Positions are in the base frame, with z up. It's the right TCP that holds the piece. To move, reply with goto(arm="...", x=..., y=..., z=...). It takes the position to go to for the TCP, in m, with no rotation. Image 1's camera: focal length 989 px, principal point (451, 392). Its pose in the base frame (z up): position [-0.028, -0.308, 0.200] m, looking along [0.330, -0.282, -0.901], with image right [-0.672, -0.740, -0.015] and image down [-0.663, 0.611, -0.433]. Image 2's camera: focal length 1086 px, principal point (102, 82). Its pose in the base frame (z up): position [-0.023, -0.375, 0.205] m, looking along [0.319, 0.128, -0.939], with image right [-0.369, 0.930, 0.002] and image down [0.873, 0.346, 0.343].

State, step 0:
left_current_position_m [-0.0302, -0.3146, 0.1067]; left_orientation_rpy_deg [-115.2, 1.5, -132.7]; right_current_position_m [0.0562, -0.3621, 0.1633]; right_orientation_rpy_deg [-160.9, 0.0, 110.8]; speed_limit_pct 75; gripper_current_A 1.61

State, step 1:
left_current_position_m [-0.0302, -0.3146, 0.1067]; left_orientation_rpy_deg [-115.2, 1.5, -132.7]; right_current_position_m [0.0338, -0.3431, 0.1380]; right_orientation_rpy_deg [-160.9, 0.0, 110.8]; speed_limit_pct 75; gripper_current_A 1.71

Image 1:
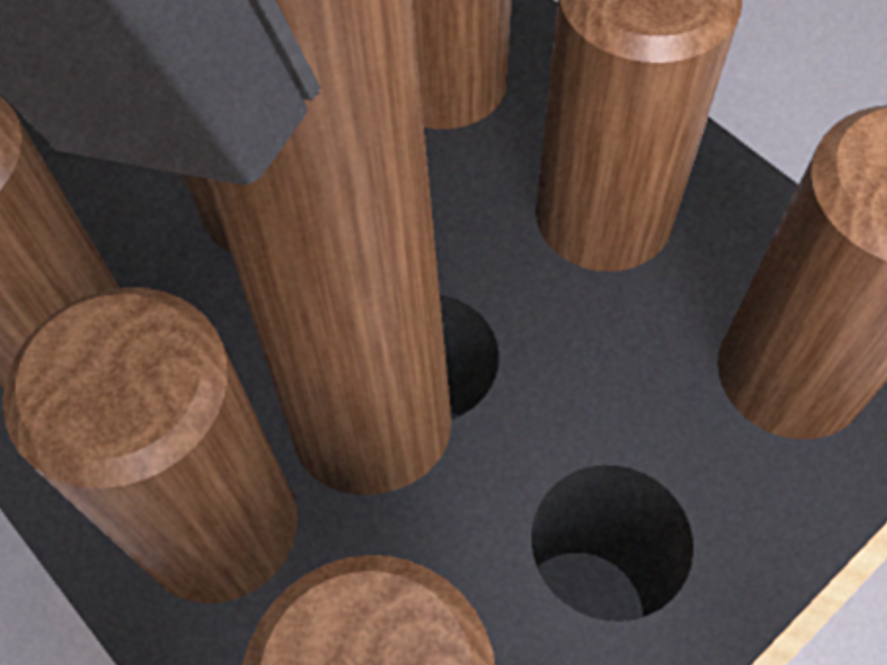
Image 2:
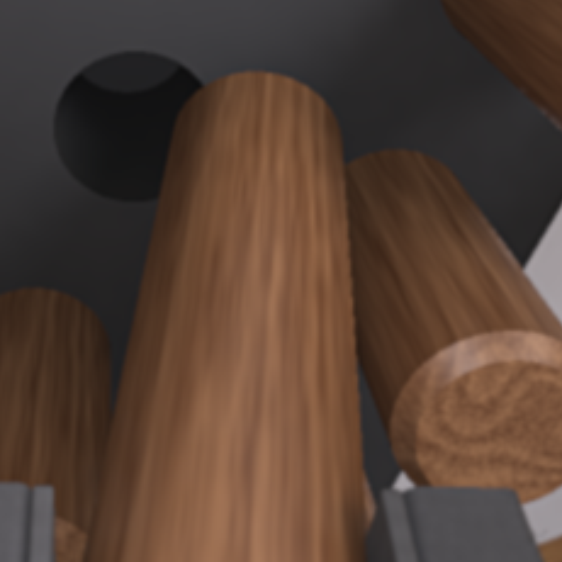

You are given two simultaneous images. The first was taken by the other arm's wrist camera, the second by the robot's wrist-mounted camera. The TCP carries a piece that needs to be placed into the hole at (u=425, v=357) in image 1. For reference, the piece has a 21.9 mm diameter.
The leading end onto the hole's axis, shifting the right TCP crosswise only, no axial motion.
goto(arm="right", x=0.0398, y=-0.3578, z=0.1380)

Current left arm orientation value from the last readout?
[-115.2, 1.5, -132.7]

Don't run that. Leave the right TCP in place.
goto(arm="right", x=0.0338, y=-0.3431, z=0.1380)
